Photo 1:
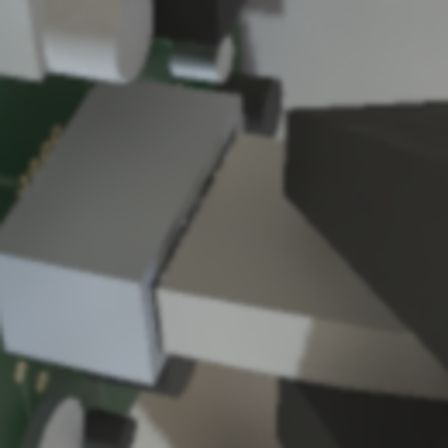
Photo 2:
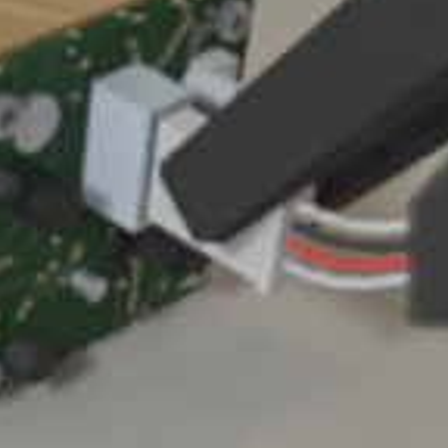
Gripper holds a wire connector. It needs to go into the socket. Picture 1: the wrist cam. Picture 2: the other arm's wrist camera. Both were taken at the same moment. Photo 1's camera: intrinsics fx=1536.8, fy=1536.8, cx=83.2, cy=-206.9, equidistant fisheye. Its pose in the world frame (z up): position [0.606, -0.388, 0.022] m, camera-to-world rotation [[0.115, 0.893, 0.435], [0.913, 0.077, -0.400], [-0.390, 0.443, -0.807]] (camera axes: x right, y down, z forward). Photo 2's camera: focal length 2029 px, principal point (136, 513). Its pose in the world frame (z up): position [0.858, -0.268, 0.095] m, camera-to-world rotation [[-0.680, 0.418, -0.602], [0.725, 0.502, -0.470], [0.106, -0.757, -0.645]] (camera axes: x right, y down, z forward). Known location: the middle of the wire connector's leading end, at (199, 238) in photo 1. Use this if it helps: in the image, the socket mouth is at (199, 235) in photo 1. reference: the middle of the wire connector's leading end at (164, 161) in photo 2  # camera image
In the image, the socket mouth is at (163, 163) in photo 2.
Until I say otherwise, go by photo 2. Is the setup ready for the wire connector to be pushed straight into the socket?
Yes. It's lined up and straight, so guide it straight in.

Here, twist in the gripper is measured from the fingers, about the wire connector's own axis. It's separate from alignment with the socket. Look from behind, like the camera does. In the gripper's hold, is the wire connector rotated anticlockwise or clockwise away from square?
It's rotated anticlockwise by 26 degrees.

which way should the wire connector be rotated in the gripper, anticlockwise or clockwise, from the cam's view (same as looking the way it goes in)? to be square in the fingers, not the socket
clockwise
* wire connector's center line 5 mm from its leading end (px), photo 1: (275, 251)
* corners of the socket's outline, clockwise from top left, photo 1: (235, 123), (240, 193), (158, 355), (149, 284)
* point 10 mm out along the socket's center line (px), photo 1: (352, 262)
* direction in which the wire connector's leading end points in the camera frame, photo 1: [-0.91, -0.08, 0.40]
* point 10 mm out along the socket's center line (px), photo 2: (218, 195)
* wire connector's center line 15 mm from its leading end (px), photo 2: (249, 210)
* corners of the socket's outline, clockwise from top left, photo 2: (154, 118), (185, 104), (172, 205), (141, 220)
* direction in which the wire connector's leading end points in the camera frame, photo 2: [-0.72, -0.50, 0.47]
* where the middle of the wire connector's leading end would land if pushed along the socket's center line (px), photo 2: (164, 161)
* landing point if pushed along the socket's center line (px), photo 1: (197, 237)
